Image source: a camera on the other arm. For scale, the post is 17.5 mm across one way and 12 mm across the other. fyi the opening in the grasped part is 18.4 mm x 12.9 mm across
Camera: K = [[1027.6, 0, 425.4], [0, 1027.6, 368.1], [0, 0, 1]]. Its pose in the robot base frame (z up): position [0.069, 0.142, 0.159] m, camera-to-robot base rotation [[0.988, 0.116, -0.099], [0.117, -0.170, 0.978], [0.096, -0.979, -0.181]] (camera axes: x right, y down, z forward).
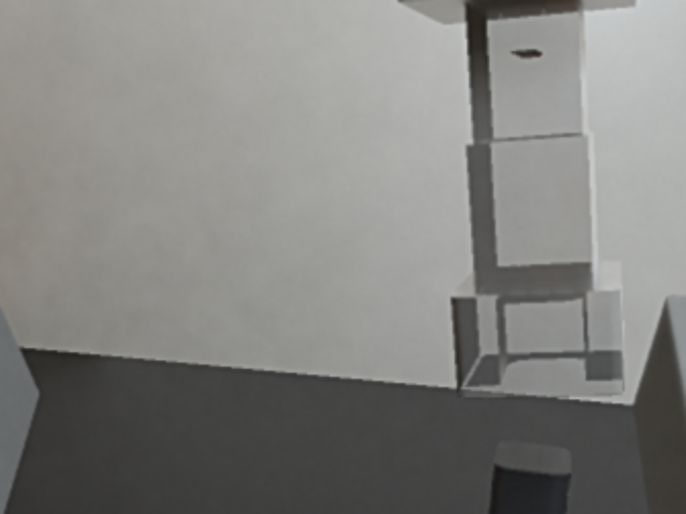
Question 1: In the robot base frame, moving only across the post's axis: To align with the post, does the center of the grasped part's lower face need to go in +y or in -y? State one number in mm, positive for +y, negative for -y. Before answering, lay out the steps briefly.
Move right ≈ -0.4 mm, along [1.00, -0.02, 0.00]
Move away from the camera ≈ 2.7 mm, along [0.02, 1.00, 0.00]
y: -0.4 × -0.02 + 2.7 × 1.0 = 2.7 mm
Answer: 2.7
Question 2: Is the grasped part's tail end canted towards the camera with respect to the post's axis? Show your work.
If it were straight, the grasped part would be seen about 80° from end-on
It's seen about 76° from end-on
Its tail end leans 80 - 76 = 4° towards the camera, so its bottom points away from the camera
Answer: yes
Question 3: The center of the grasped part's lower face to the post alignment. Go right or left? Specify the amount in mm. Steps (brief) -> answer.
Bottom at (545, 372), post at (533, 456)
Gap along the axis ≈ 14.3 mm
Pushed straight on, it lands at (535, 461)
Its miss has a component of 2.4 px right
Scale that way ≈ 6.35 px/mm
Offset = 2.4 / 6.35 = 0.4 mm
Answer: 0.4 mm left
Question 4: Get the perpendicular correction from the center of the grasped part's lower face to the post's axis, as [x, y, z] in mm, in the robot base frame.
[-0.3, 2.7, 0.0]
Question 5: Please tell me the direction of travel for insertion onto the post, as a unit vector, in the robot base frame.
[0.00, 0.00, -1.00]
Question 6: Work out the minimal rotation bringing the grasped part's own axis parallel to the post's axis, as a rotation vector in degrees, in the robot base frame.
[-4, 9, 0]
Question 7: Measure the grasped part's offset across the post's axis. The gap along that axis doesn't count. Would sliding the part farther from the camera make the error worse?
No
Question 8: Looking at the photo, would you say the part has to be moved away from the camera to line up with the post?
Yes
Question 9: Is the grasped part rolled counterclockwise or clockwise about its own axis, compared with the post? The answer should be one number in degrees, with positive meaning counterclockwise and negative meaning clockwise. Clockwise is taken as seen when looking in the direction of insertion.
-4
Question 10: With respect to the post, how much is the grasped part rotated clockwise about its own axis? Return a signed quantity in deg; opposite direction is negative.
4
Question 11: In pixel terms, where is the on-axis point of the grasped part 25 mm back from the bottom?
(538, 210)
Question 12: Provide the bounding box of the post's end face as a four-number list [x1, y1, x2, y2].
[493, 439, 572, 476]
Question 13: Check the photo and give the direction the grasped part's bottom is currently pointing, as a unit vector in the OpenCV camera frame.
[0.07, 0.97, 0.23]
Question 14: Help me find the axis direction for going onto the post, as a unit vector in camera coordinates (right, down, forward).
[-0.10, 0.98, 0.18]
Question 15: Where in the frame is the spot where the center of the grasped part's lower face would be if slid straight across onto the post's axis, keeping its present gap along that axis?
(543, 369)
